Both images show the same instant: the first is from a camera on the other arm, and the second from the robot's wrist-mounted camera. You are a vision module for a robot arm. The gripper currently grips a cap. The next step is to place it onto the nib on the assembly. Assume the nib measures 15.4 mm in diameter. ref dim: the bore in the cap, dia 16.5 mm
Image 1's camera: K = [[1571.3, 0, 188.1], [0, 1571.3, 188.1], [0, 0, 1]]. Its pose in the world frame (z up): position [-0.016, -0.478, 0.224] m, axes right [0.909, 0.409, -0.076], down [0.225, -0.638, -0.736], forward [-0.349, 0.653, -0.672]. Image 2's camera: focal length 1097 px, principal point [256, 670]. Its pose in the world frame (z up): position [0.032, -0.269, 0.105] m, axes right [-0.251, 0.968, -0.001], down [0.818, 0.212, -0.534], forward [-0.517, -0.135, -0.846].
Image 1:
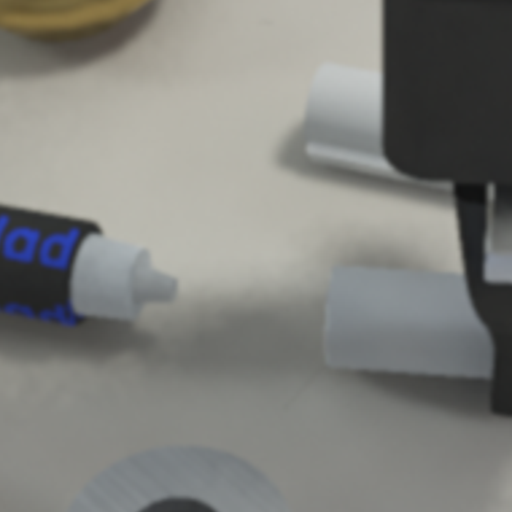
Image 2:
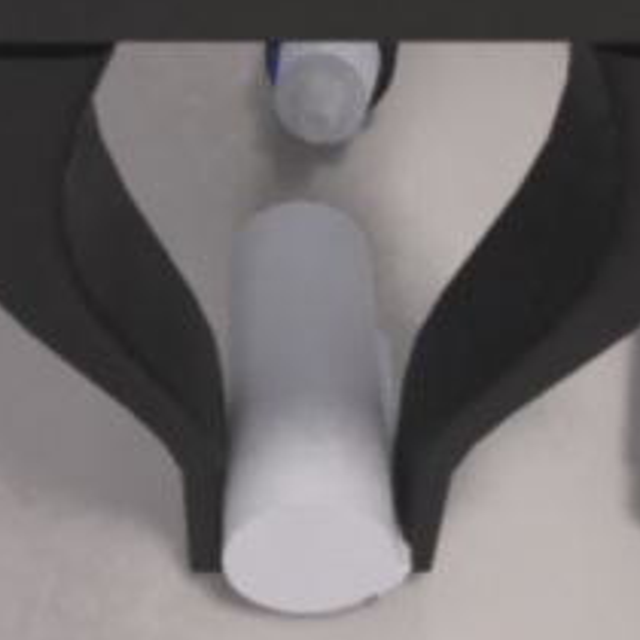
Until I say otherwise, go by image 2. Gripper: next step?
Swing the cap's tail end 9° to the left and 2° further from the camera, pivoting on its leading end. Shift the cap 2 mm to the left and 1 mm nearer to the camera. Then slide it straight on.
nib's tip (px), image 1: [174, 290]
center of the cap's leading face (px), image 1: [330, 316]
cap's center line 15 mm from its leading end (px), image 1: [412, 321]
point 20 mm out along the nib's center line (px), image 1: [276, 310]
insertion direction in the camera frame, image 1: [-0.95, -0.16, 0.28]
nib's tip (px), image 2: [314, 126]
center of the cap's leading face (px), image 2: [299, 263]
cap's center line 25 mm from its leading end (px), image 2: [304, 396]
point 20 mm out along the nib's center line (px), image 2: [296, 211]
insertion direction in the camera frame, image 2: [0.16, -0.84, 0.53]
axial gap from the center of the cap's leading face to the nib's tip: 30 mm
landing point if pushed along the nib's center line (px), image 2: [326, 133]
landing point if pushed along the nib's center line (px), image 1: [177, 286]
